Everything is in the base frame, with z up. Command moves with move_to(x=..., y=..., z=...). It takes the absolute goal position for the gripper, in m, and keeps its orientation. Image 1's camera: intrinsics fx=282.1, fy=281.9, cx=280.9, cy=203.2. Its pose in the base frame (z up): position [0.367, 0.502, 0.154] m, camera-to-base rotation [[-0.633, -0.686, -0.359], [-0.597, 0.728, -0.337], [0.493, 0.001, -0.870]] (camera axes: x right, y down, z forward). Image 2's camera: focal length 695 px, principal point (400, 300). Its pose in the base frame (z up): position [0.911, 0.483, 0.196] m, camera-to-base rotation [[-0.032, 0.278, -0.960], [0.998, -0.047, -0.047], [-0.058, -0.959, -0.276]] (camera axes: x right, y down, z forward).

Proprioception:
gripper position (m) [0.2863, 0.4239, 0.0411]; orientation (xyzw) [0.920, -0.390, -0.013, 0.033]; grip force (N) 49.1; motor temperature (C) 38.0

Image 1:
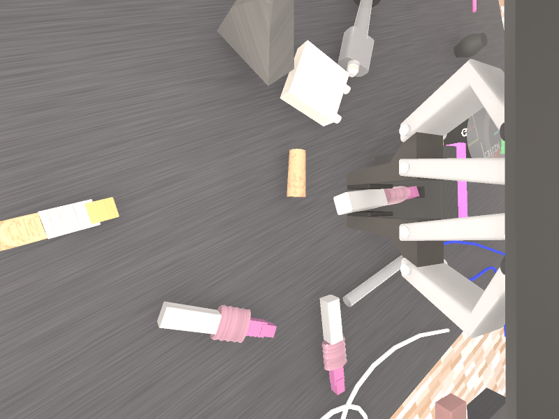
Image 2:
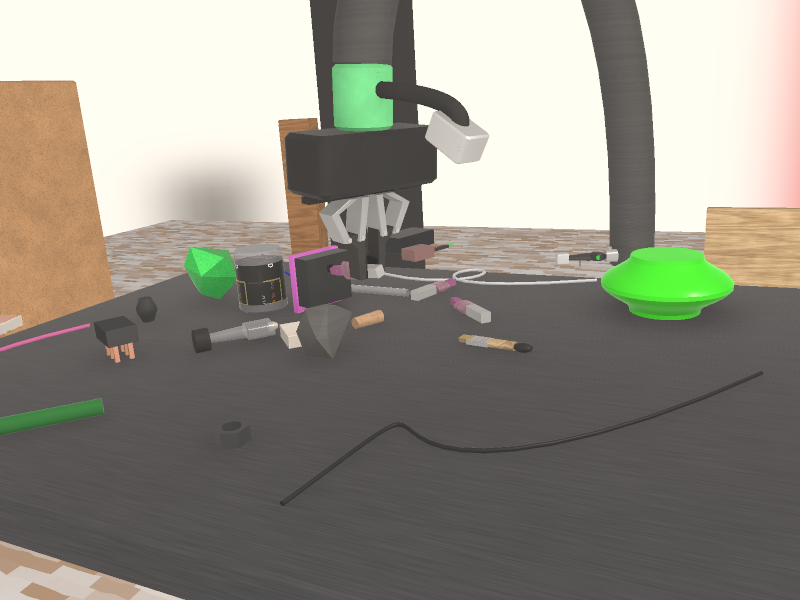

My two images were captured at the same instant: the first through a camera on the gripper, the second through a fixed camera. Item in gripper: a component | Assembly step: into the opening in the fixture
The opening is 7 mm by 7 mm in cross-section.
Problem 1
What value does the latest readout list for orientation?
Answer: [0.920, -0.390, -0.013, 0.033]
